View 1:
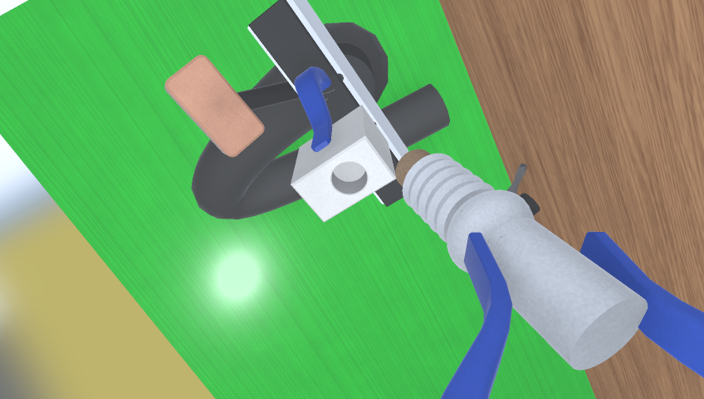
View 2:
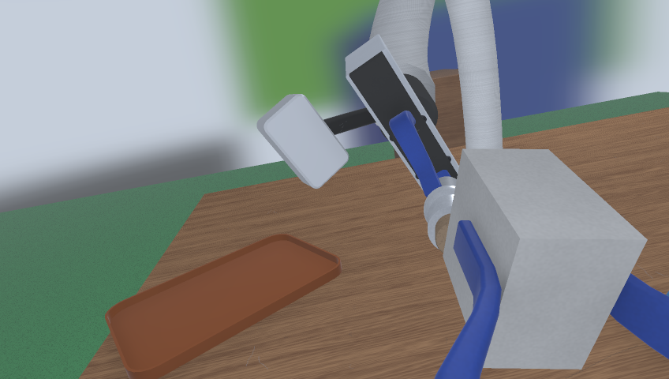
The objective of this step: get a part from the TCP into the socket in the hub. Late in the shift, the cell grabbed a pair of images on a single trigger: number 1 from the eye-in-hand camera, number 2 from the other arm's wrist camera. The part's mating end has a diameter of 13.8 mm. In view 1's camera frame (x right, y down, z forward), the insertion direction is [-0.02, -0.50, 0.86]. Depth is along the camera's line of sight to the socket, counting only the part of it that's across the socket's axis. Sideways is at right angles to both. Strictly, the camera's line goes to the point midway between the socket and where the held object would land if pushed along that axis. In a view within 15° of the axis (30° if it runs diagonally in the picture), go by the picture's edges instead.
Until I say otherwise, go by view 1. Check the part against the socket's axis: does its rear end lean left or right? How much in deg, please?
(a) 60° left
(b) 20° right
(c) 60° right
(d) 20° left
b

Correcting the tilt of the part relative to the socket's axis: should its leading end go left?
no

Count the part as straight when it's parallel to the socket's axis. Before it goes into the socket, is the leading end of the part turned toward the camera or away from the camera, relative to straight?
toward

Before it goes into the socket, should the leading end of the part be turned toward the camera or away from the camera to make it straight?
away

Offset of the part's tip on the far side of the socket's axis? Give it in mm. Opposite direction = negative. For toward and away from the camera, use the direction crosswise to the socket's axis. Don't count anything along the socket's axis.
-11

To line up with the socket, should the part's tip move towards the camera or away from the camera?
away

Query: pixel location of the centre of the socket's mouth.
[349, 178]

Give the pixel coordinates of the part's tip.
[413, 167]

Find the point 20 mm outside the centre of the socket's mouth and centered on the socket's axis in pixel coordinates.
[350, 205]

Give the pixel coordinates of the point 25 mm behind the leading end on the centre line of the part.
[457, 205]

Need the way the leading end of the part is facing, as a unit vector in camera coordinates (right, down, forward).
[-0.37, -0.48, 0.79]

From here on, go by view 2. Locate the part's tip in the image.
[454, 239]

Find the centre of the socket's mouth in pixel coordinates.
[488, 214]

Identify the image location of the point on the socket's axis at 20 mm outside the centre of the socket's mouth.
[468, 180]

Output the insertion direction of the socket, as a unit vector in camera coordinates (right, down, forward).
[-0.02, 0.51, -0.86]

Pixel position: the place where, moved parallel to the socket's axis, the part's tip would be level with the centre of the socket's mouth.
[471, 280]

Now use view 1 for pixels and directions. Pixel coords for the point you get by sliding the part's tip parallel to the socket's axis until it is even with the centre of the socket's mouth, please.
[405, 143]
